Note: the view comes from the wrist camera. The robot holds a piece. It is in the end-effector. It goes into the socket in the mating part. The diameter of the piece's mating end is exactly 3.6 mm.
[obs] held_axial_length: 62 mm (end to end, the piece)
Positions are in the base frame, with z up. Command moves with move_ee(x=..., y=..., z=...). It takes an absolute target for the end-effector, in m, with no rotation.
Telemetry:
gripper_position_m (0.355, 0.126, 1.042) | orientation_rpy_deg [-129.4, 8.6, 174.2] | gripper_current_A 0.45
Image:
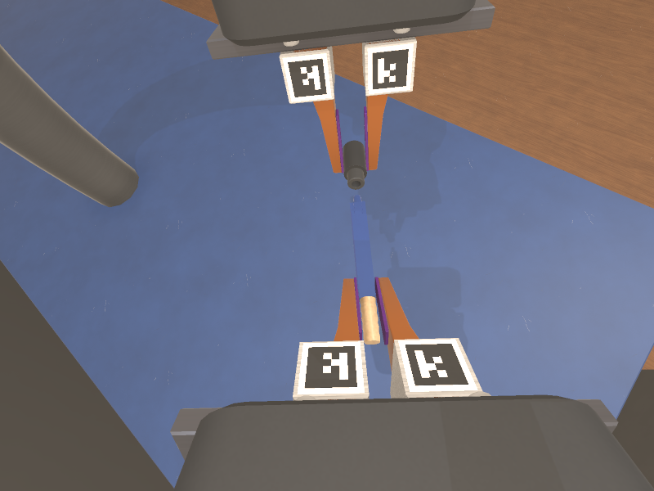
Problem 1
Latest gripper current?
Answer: 0.45 A
